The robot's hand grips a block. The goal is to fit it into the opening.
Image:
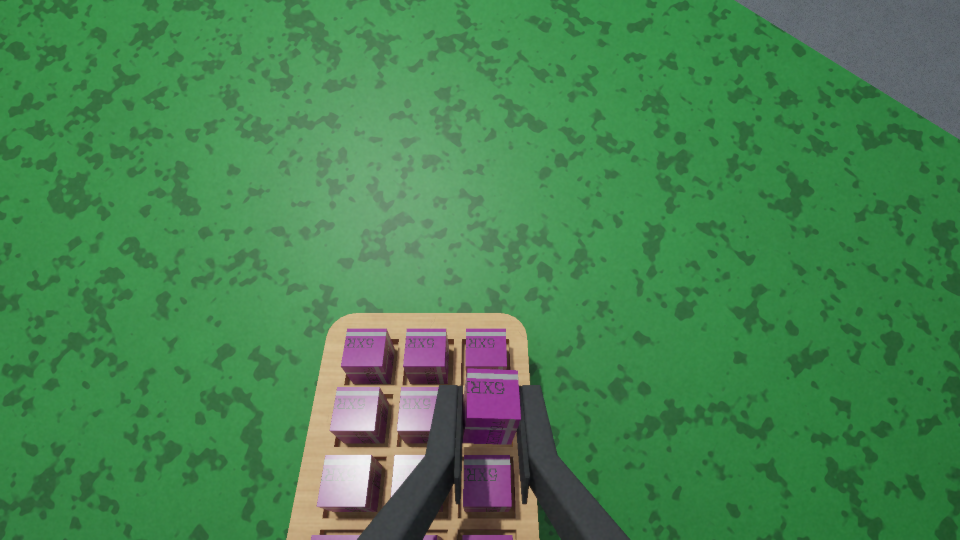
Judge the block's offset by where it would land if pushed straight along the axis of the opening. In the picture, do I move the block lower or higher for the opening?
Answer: Move it higher in the picture.
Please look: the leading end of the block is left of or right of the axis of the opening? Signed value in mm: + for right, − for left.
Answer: 0
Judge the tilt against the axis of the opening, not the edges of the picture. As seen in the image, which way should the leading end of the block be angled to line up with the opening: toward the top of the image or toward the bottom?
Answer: top
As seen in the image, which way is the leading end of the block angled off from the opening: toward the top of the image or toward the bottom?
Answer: bottom
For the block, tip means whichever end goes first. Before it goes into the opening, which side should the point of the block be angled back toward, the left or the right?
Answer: It should be angled back toward the right.
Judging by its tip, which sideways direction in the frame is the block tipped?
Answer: Left
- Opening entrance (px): [486, 419]
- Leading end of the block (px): [486, 420]
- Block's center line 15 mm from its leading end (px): [491, 401]
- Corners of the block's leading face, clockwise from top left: [463, 397], [508, 398], [511, 444], [462, 443]
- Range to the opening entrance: 18.8 cm
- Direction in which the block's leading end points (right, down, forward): [-0.09, 0.65, 0.75]
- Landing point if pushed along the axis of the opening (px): [485, 437]
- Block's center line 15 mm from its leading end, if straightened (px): [487, 407]
